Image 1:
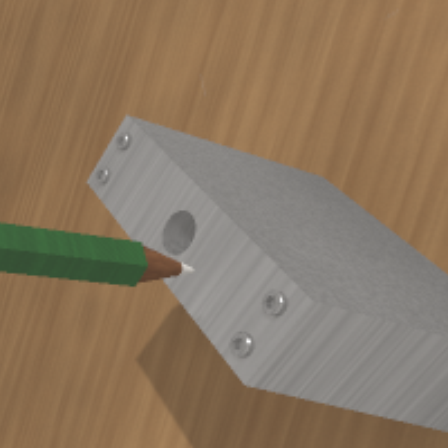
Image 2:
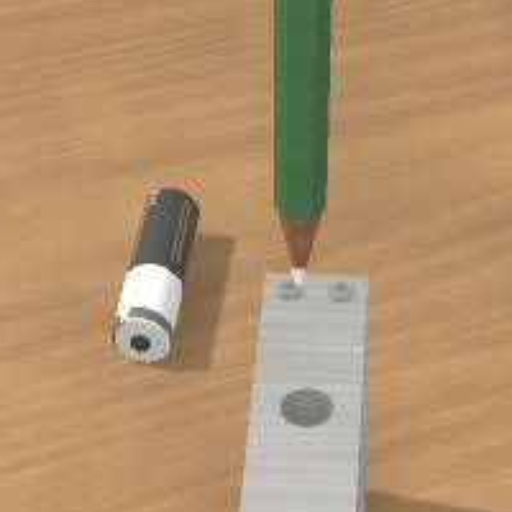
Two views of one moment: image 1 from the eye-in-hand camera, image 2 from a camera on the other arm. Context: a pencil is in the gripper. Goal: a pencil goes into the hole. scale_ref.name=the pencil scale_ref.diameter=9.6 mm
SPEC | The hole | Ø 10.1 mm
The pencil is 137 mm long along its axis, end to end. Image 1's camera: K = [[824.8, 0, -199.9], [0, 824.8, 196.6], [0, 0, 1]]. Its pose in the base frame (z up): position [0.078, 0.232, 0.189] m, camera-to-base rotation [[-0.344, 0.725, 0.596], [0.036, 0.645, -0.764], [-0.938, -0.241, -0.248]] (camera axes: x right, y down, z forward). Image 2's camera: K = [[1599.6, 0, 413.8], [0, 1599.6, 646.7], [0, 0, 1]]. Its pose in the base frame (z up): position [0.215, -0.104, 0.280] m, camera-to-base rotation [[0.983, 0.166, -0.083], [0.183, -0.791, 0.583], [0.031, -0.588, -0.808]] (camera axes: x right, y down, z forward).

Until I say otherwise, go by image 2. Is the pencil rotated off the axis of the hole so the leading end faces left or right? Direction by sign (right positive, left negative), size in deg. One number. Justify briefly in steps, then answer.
Leading end at (299, 283)
50 mm back along its center line: (302, 23)
If it were straight, that would be at (290, 48)
The difference has a component of 13.1 px right
At about 6.04 px/mm, that's 13.1 / 6.04 = 2.2 mm
Its rear end leans asin(2.2 / 50) = 3° that way, so its leading end points left
=> -3

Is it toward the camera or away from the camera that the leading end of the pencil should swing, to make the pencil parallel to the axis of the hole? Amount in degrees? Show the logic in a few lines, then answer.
If it were straight, the pencil would be seen about 49° from end-on
It's seen about 59° from end-on
Its rear end leans 59 - 49 = 10° away from the camera, so its leading end points toward the camera
=> Away, 10°

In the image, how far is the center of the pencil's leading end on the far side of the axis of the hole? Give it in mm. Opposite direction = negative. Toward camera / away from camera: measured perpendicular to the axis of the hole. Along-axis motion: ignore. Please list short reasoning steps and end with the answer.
Image 2: leading end at (299, 283), hole at (306, 407)
Image 1: leading end at (191, 270), hole at (178, 232)
Let g be the gap along the axis, d the offset away from image 2's camera, and s the offset to the right in image 2
s ≈ -0.7 mm
In image 2 it looks 23.2 mm out along the axis: 0.7 g + 0.71 d = 23.2
In image 1 it looks -4.2 mm out along the axis: 0.78 g - 0.59 d + 0.2 s = -4.2
Solving: g = 11.2 mm, d = 21.7 mm
=> 21.7

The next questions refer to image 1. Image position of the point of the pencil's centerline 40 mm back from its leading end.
(21, 249)

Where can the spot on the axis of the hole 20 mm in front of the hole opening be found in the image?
(101, 211)

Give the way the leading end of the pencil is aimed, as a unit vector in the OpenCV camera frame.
[0.92, 0.13, 0.38]

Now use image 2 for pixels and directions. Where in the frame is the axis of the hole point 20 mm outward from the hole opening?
(304, 327)

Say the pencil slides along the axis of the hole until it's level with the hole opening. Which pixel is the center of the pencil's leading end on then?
(300, 328)

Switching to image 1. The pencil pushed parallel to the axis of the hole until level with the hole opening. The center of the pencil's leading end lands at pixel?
(238, 282)

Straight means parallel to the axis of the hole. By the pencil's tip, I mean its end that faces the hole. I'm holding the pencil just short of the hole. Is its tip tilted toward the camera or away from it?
Away from the camera.

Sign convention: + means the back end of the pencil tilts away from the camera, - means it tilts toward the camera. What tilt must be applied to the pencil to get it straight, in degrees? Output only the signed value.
+8

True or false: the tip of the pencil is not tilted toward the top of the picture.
False
